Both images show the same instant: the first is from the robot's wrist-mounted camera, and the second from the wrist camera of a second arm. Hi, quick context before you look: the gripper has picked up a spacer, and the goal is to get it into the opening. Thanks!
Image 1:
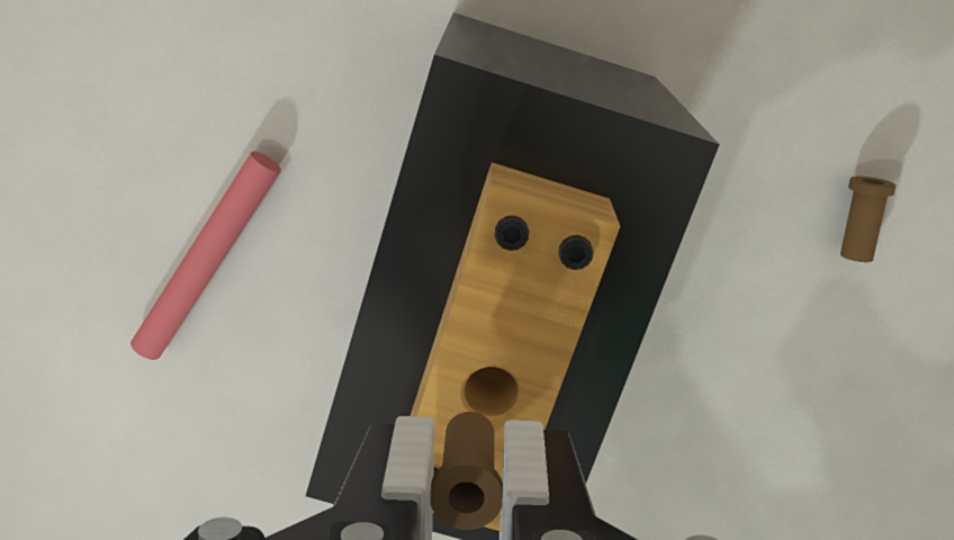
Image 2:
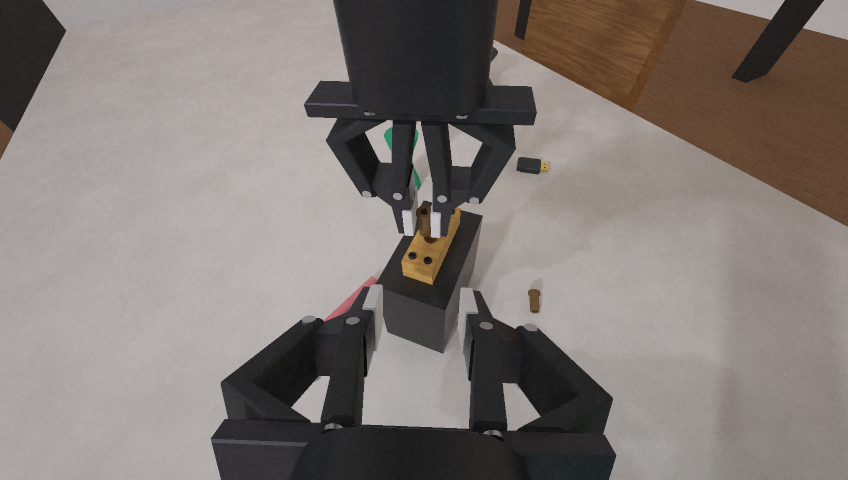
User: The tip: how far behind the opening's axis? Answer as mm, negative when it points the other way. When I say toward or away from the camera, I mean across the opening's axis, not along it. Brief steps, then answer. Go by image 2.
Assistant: Image 2: tip at (425, 232), opening at (430, 237)
Image 1: tip at (470, 433), opening at (491, 393)
Let g be the gap along the axis, d the offset away from image 2's camera, and s the offset to the right in image 2
s ≈ -3.3 mm
In image 2 it looks 3.3 mm out along the axis: 0.64 g + 0.77 d + 0.01 s = 3.3
In image 1 it looks 6.0 mm out along the axis: 0.44 g - 0.89 d - 0.1 s = 6.0
Solving: g = 8.1 mm, d = -2.4 mm
Answer: -2.4

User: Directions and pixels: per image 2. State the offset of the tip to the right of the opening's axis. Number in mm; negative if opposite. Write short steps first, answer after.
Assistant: Tip at (425, 232), opening at (430, 237)
Gap along the axis ≈ 8.1 mm
Pushed straight in, it lands at (425, 240)
Its miss has a component of 5.3 px to the left
Scale that way ≈ 1.61 px/mm
Offset = 5.3 / 1.61 = 3.3 mm
Answer: -3.3
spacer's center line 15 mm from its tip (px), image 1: (467, 487)
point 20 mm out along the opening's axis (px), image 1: (490, 458)
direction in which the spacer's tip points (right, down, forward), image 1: [0.02, -0.33, 0.94]
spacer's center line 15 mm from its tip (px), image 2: (424, 214)
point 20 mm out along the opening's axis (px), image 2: (430, 215)
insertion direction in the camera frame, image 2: [0.03, 0.63, 0.77]
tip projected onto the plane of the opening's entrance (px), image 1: (471, 408)

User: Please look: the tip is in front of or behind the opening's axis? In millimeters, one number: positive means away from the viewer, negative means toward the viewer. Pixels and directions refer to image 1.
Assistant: 2.8

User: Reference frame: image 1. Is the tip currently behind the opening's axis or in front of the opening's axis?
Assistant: behind
